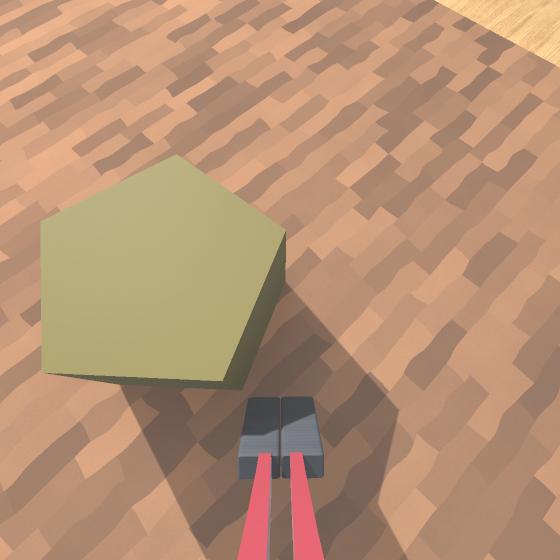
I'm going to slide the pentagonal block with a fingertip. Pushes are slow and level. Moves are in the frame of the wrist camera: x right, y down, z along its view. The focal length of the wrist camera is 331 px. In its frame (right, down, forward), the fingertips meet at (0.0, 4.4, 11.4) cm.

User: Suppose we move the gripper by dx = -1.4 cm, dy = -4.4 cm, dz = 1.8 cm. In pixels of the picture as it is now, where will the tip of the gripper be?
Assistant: (245, 277)

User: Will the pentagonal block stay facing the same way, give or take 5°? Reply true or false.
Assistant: false

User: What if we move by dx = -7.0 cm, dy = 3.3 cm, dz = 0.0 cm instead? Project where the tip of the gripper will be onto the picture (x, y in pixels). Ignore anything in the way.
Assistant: (77, 502)

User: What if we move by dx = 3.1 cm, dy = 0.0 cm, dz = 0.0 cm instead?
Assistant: (369, 406)
